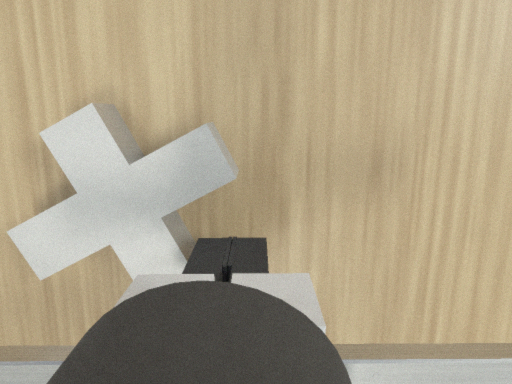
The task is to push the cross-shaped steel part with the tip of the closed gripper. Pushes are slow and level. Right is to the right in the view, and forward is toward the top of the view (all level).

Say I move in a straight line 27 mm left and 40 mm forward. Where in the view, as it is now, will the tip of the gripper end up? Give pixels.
(158, 158)

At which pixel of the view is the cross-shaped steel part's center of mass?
(128, 199)

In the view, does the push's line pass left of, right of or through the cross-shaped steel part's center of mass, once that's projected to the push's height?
Right of it

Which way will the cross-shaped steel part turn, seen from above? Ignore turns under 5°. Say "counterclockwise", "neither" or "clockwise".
counterclockwise

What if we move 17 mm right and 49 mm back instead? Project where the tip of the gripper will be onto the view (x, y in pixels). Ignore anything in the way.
(276, 372)

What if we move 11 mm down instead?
(236, 250)

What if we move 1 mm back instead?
(233, 262)

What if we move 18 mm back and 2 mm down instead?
(234, 300)
